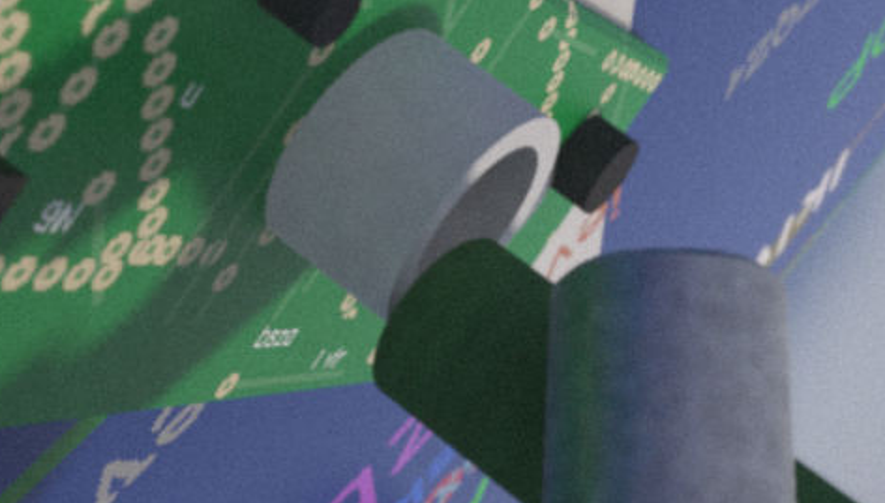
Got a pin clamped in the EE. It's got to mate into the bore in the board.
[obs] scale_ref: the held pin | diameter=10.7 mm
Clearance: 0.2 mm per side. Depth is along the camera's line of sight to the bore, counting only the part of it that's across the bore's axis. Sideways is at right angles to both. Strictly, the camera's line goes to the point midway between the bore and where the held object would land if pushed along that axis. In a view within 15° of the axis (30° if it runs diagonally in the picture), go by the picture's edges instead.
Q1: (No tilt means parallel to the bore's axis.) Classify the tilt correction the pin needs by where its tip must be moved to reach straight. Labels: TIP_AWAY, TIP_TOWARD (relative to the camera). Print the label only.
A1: TIP_TOWARD
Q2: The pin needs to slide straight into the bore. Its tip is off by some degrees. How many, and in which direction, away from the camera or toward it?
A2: 9 degrees, away from the camera.
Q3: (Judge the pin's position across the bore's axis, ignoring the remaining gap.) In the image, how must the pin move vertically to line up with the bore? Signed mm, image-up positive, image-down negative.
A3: +5.4 mm
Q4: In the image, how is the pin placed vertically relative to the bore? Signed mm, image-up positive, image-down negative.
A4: -5.4 mm
